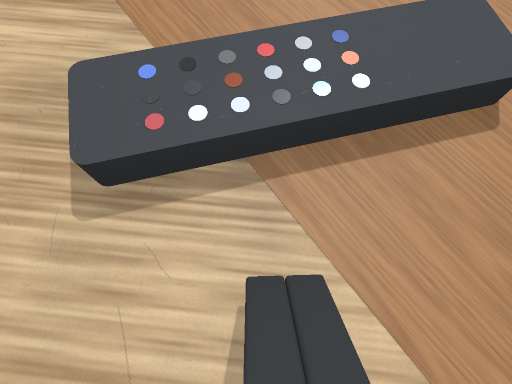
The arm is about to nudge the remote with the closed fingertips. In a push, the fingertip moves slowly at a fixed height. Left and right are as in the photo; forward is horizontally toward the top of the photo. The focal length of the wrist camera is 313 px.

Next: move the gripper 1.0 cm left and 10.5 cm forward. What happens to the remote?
It slides, and turns clockwise by about 30° (seen from above).

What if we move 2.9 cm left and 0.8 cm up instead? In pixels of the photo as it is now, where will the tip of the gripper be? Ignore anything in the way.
(191, 286)

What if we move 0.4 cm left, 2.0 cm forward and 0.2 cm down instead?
(271, 231)
